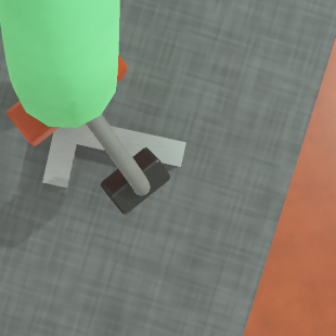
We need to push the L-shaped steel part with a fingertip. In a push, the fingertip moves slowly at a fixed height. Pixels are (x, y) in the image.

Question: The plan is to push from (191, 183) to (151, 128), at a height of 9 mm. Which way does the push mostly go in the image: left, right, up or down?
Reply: up

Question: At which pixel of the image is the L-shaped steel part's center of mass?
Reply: (103, 147)

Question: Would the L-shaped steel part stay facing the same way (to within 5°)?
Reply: No
